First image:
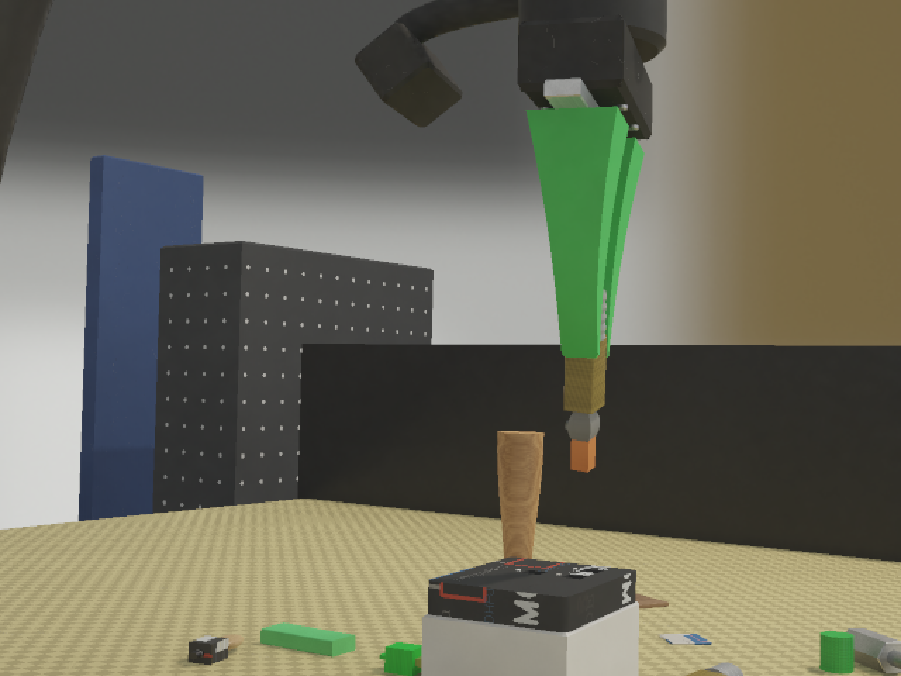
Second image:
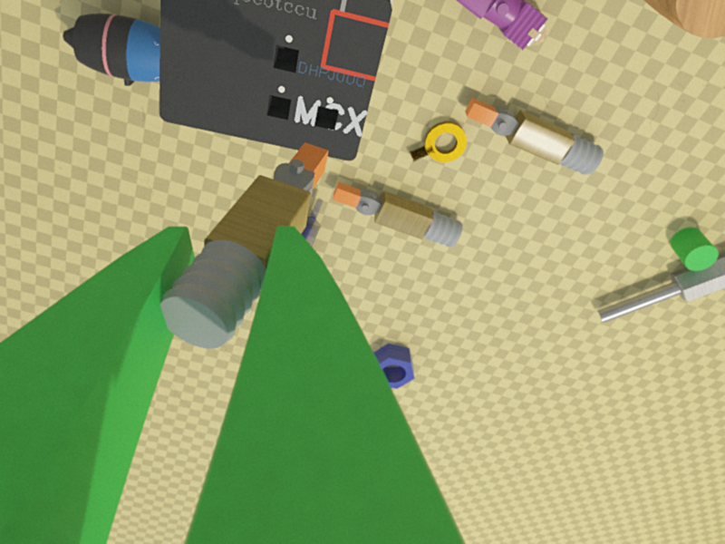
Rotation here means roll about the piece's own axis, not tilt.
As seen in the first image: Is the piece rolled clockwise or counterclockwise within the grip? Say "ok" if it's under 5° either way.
Clockwise
